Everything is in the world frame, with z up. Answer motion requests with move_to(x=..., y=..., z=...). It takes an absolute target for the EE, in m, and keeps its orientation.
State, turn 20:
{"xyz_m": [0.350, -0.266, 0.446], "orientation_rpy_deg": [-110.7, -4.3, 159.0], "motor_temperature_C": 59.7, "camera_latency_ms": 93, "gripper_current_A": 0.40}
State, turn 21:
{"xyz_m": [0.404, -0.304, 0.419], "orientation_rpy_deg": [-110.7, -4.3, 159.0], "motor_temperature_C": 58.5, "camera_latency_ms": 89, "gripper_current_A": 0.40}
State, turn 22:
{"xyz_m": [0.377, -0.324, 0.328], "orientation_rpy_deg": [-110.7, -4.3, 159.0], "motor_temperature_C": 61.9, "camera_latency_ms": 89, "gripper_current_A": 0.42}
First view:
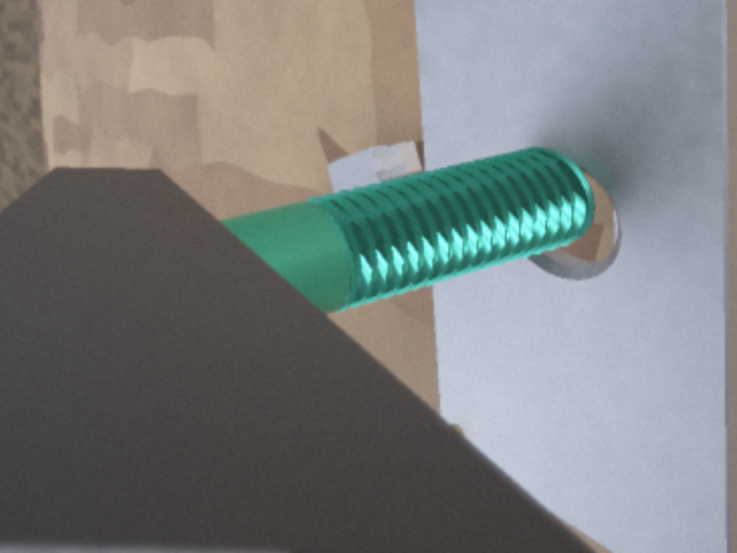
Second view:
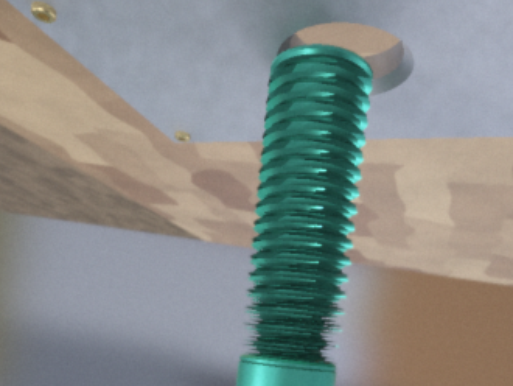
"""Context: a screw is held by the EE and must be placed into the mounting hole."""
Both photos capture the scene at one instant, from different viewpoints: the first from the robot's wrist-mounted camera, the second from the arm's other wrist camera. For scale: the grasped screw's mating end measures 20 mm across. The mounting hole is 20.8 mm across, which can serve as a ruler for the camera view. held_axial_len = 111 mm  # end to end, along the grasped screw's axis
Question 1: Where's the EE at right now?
[0.377, -0.324, 0.328]

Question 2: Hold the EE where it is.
move_to(x=0.377, y=-0.324, z=0.328)
